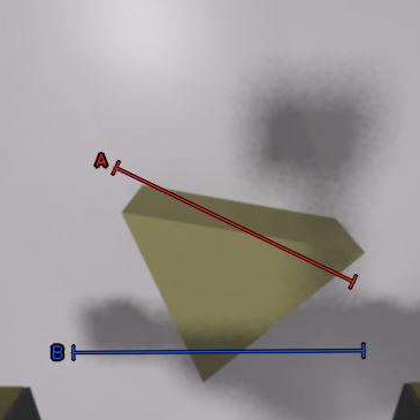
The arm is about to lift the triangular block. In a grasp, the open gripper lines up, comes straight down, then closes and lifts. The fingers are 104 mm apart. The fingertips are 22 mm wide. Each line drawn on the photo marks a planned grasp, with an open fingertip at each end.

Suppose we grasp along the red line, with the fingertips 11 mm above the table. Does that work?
Yes
